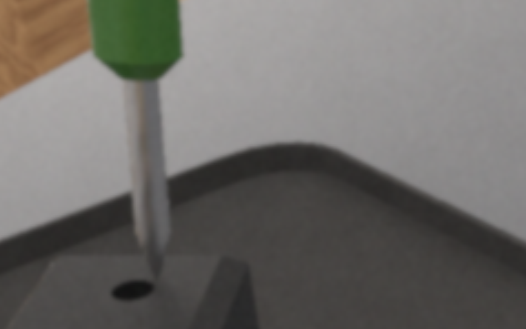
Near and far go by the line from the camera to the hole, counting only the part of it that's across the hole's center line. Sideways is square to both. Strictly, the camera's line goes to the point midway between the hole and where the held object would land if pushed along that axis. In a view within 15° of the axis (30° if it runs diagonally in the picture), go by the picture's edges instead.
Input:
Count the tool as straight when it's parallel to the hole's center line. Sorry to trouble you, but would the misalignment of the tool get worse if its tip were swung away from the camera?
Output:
No
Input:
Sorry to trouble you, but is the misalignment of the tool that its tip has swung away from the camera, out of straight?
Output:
No
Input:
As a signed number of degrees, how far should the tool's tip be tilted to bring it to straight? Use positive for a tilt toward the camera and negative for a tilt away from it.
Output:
-6°
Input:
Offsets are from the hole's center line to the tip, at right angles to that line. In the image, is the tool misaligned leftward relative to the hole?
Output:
No
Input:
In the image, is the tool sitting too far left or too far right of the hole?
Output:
Right
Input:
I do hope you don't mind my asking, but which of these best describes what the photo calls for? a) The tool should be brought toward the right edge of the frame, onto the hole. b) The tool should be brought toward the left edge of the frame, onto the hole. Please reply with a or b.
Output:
b
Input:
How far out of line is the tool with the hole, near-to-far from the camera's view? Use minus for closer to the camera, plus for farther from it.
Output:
+1.3 mm
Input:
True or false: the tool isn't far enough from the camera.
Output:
False
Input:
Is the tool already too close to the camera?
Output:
No
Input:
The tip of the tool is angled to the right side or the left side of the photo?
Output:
It is angled to the left side.
